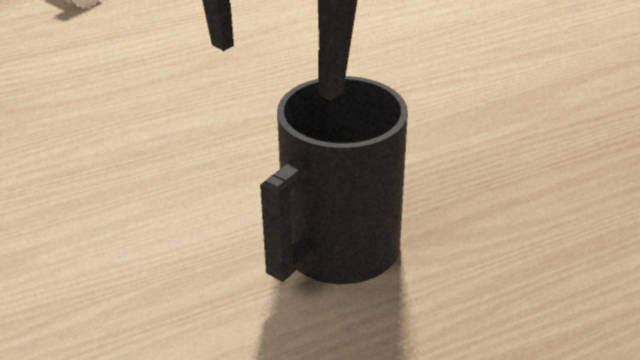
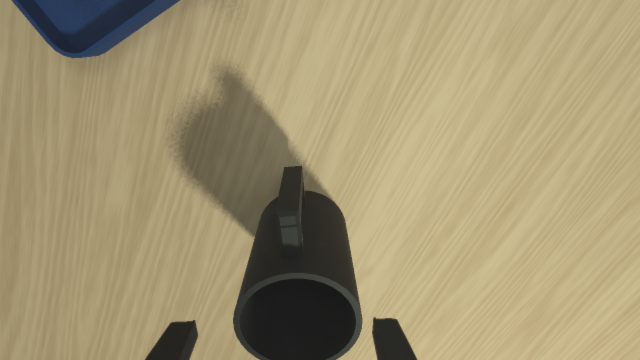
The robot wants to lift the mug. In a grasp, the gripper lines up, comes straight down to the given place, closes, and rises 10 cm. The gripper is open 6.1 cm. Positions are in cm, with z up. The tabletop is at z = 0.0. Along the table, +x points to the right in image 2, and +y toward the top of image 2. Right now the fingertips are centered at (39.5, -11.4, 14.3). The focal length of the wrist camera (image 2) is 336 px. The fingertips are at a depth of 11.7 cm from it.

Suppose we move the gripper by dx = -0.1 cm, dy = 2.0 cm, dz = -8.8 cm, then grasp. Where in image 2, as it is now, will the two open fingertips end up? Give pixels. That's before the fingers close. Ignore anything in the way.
(238, 174) and (346, 173)

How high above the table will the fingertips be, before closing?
5.5 cm

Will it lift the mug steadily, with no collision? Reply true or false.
false

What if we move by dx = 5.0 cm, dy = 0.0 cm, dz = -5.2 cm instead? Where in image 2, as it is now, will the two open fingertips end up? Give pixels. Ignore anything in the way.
(332, 239) and (455, 238)

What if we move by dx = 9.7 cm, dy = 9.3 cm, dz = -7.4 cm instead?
(439, 32) and (576, 33)

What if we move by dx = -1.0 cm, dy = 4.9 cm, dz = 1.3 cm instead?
(111, 226) and (353, 224)

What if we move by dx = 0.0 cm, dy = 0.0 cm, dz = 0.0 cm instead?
(196, 328) and (372, 325)

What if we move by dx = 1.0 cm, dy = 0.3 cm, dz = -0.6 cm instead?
(227, 308) and (397, 305)

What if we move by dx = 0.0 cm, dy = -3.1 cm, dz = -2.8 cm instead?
(226, 327) and (358, 325)

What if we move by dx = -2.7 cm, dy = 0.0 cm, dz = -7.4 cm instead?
(188, 219) and (300, 218)

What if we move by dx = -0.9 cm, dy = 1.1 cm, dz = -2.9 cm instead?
(193, 251) and (340, 250)
